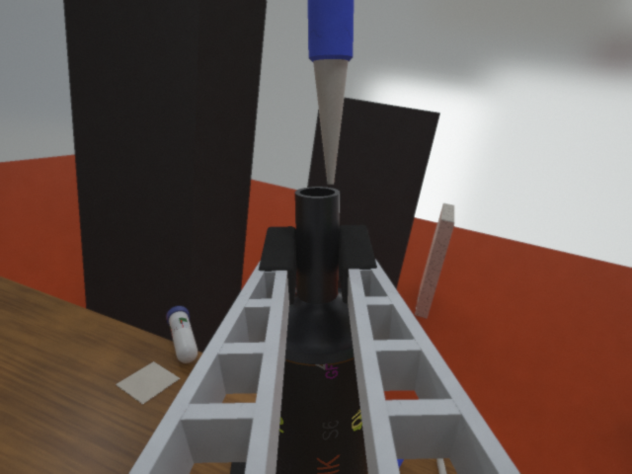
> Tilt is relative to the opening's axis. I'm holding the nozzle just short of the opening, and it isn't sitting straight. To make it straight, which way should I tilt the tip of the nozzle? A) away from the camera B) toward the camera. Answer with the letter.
A
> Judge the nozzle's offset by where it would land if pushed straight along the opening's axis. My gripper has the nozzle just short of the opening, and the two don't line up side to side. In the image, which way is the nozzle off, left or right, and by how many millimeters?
Right, 4.4 mm
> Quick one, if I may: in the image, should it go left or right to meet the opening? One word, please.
left
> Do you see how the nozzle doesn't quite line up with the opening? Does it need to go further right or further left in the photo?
It needs to go further left.
